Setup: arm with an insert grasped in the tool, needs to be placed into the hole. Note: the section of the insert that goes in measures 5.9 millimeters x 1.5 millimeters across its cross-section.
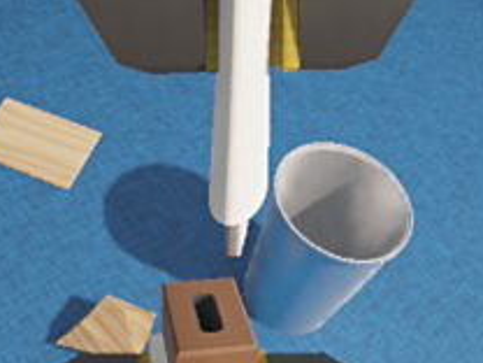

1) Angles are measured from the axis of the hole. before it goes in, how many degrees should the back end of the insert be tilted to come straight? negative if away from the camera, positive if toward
-2.5°

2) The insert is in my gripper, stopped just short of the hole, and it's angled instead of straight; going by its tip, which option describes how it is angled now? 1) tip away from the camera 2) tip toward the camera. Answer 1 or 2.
1

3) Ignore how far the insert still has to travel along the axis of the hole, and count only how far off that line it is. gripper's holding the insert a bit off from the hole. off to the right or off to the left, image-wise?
to the right

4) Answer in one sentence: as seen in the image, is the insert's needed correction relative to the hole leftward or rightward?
Its needed correction is leftward.

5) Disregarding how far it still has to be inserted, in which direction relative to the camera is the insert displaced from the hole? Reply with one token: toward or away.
away

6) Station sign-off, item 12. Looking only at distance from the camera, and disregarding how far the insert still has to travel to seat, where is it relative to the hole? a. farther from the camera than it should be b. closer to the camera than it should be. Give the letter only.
a

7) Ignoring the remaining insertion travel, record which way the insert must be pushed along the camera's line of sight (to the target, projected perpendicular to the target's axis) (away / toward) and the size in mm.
Toward, 3.3 mm

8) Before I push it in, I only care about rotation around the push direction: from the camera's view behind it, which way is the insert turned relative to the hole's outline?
Clockwise
